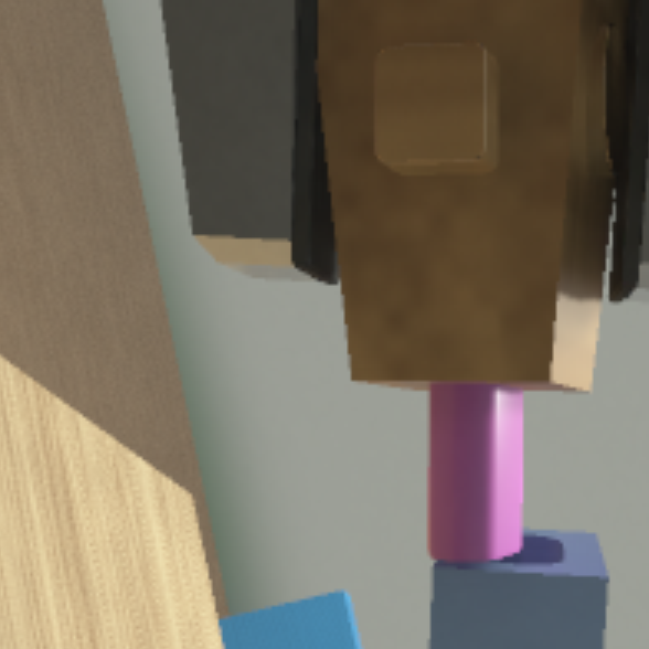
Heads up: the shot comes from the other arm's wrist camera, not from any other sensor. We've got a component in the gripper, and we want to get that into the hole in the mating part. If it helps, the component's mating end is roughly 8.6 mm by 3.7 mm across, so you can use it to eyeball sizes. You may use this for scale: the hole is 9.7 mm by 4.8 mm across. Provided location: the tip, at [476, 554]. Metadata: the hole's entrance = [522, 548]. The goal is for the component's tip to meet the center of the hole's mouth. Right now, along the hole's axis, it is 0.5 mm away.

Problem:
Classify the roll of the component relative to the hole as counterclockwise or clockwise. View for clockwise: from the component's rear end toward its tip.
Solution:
Clockwise
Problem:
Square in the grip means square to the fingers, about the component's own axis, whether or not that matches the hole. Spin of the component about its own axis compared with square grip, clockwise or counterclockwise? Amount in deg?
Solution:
13 degrees clockwise
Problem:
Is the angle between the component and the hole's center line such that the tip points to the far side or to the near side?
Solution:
Near side
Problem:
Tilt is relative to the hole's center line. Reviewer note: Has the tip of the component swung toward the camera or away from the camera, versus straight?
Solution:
The tip has swung 6° toward the camera.
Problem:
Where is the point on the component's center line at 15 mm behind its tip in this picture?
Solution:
[479, 267]
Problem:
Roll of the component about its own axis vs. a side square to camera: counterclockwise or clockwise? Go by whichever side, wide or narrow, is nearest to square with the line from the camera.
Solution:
Clockwise
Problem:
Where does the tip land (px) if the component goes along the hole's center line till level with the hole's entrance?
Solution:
[475, 564]
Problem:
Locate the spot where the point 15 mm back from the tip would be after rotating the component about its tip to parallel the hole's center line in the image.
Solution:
[491, 265]
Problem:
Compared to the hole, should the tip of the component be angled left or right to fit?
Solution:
Left.
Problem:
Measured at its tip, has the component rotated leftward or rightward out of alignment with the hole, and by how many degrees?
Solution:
Rightward, 2°
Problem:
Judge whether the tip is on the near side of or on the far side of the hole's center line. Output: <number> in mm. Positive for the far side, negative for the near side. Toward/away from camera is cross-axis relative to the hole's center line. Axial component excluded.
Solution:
-5.6
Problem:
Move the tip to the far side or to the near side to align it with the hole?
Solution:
Far side
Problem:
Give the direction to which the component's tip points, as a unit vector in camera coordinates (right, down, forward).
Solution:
[-0.02, 0.99, 0.10]
